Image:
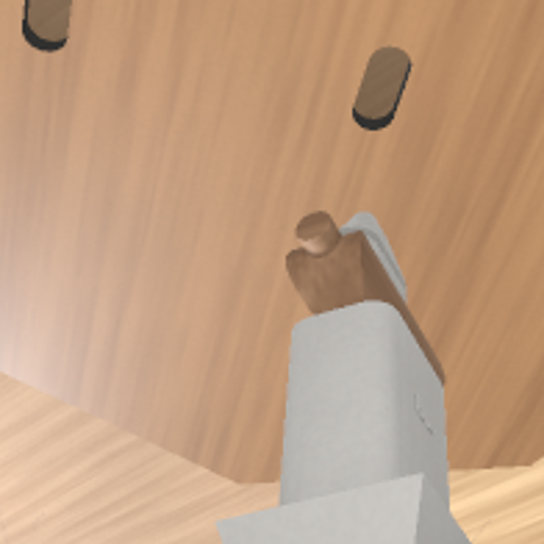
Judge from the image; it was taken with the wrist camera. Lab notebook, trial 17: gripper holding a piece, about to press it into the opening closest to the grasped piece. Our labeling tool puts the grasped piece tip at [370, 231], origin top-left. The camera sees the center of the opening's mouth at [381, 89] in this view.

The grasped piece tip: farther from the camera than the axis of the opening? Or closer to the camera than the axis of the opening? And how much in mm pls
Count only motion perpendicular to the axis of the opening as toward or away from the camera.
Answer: farther, 4.0 mm

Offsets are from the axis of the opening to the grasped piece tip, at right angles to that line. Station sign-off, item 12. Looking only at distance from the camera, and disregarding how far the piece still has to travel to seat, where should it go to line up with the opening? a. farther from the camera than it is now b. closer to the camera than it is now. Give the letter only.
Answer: b

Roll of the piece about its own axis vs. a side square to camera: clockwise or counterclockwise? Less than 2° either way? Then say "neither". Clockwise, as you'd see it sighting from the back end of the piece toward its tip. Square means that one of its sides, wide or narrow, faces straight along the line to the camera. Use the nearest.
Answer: counterclockwise

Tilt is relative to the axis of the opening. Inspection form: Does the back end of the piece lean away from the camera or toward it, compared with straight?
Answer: The back end leans 4° away from the camera.

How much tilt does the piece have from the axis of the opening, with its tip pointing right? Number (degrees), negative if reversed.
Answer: 0

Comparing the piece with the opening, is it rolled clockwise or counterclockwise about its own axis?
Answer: counterclockwise

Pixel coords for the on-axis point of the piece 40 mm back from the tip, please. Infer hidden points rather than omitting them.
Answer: [368, 531]

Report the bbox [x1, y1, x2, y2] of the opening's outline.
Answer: [352, 46, 411, 130]

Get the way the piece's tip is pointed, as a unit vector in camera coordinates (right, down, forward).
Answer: [0.01, -0.68, 0.73]

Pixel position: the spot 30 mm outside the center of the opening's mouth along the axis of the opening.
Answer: [381, 233]

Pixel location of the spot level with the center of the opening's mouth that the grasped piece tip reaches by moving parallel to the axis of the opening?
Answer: [372, 114]
